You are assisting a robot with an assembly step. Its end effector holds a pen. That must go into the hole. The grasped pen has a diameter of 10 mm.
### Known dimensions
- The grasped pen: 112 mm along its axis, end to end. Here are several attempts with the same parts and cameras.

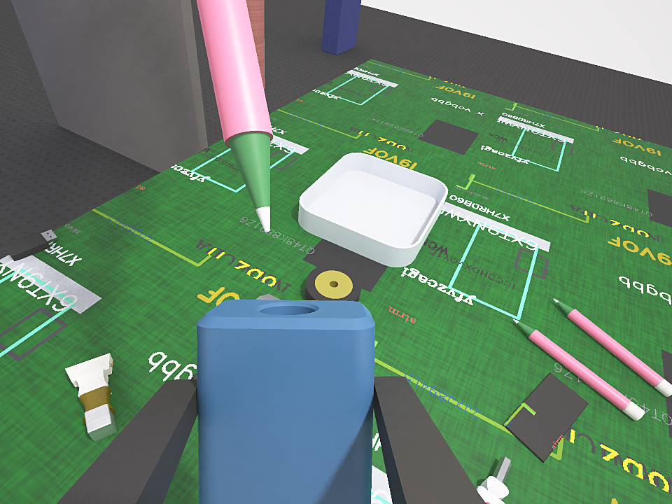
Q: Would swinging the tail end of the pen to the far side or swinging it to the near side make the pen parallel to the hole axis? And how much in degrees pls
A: Near side, 9°

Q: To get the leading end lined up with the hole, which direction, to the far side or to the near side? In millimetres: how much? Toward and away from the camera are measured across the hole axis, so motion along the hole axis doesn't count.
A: Far side, 2.1 mm

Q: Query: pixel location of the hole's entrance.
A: [287, 308]

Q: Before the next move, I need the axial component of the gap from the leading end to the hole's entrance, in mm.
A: 16.4 mm

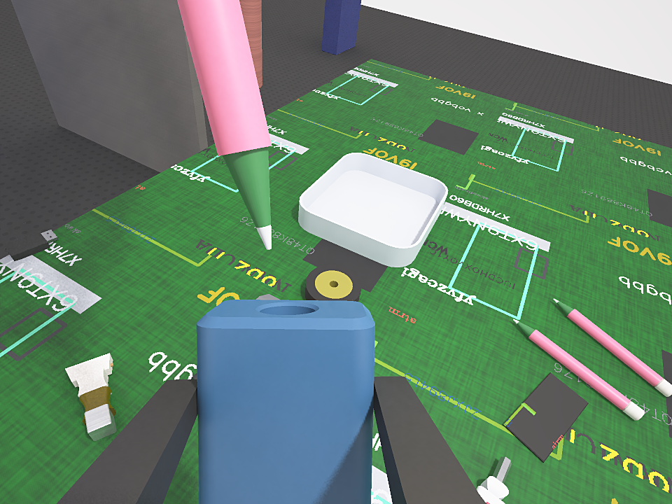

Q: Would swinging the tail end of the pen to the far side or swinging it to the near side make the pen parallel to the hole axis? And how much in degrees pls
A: Far side, 11°

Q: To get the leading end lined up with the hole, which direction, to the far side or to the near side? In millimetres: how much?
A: Far side, 4.3 mm

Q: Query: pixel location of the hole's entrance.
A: [287, 308]

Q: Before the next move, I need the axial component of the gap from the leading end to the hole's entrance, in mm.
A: 13.0 mm
